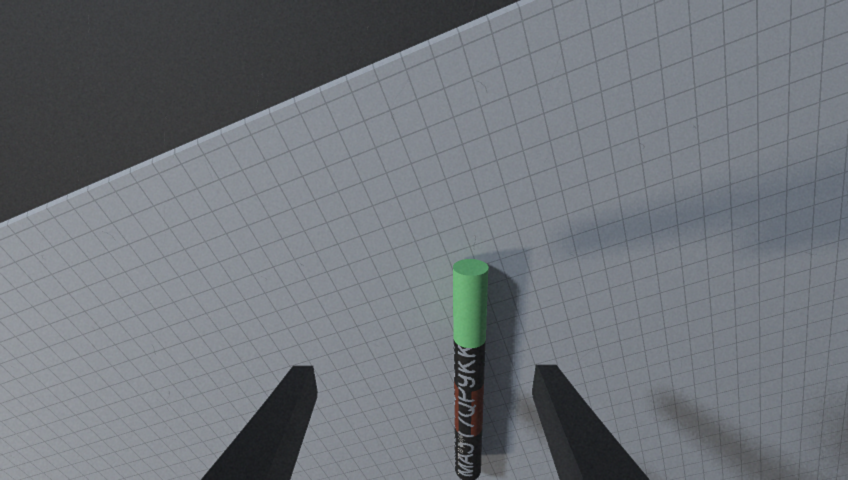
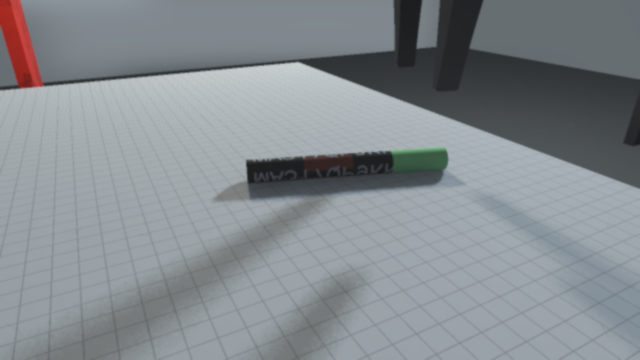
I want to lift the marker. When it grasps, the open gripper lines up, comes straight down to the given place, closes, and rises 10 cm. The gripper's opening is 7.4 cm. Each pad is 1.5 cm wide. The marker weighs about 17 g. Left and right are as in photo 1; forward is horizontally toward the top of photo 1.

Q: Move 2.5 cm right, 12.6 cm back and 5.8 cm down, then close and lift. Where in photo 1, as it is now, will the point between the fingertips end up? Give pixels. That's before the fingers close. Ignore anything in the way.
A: (464, 462)

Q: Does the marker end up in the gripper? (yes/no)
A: yes

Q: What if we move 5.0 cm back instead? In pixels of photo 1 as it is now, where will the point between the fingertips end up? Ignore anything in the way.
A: (424, 473)

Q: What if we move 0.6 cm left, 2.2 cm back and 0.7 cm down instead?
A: (408, 408)

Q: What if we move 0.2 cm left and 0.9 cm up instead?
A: (418, 399)

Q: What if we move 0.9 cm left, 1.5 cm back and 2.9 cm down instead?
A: (404, 353)
